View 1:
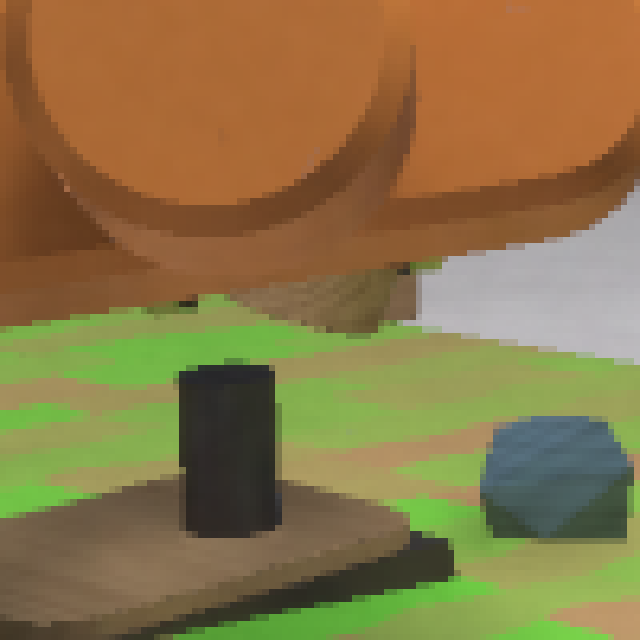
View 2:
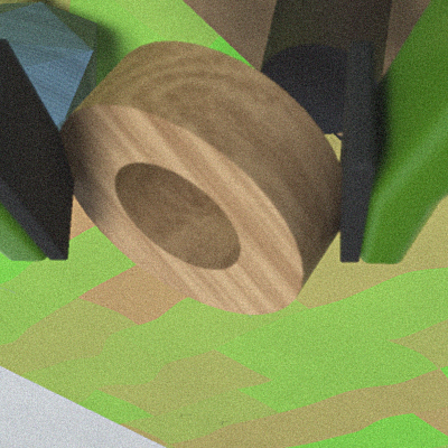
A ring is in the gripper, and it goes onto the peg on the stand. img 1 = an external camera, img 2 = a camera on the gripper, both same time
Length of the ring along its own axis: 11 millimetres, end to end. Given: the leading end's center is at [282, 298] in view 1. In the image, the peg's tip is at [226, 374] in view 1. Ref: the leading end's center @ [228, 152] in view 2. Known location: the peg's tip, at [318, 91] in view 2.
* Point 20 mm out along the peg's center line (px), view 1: [221, 249]
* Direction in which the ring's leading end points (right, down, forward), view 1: [-0.35, 0.93, 0.10]
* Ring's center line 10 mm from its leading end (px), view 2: [181, 211]
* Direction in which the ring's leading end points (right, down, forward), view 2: [0.48, -0.72, 0.50]
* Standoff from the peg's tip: 12.0 mm
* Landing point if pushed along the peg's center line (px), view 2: [245, 81]
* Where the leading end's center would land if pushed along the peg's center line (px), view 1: [285, 372]

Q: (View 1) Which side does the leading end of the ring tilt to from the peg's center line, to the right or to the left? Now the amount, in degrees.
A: Left, 20.5°

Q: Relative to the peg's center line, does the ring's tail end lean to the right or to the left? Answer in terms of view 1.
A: Right
